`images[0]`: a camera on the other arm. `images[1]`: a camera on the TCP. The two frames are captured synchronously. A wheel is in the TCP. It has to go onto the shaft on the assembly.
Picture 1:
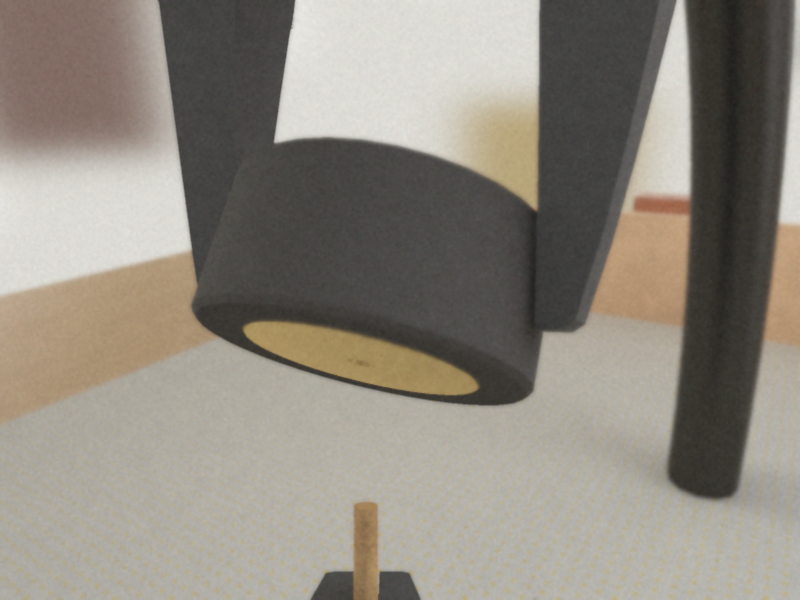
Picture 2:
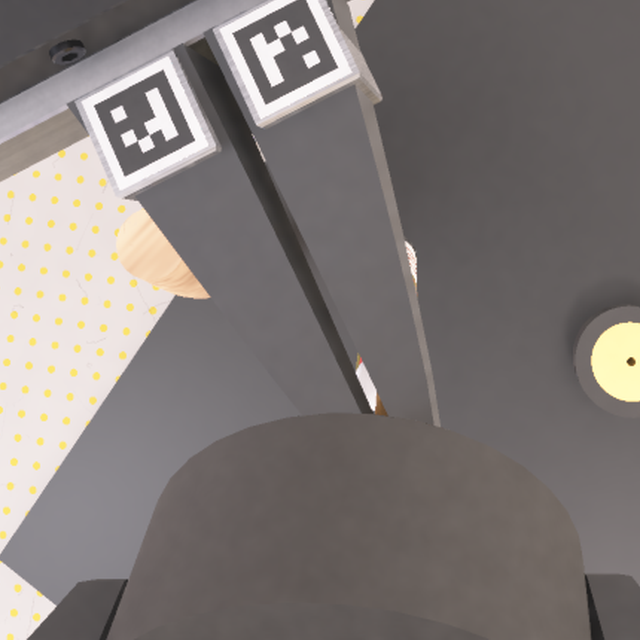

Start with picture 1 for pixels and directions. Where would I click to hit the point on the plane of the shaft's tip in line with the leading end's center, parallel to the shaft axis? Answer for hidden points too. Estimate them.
(360, 514)
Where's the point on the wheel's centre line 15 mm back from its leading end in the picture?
(386, 262)
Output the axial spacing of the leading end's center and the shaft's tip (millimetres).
20.5 mm
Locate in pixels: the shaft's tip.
(365, 505)
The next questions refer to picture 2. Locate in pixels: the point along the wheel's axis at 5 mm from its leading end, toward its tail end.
(361, 599)
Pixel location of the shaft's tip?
(383, 484)
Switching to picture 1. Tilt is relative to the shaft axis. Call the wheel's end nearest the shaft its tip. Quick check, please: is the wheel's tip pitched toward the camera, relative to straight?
Yes
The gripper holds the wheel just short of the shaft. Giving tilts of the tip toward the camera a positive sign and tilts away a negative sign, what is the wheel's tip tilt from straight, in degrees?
+15.8°
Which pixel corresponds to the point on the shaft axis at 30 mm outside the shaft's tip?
(365, 293)
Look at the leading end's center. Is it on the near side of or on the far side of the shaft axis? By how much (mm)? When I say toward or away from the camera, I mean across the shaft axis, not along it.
near side, 3.7 mm
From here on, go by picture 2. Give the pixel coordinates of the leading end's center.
(366, 557)
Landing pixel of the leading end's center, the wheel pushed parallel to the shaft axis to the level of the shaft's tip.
(373, 460)
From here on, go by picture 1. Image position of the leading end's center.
(360, 363)
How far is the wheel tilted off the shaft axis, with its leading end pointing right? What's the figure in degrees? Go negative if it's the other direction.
-14.0
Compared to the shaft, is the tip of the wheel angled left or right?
Left.
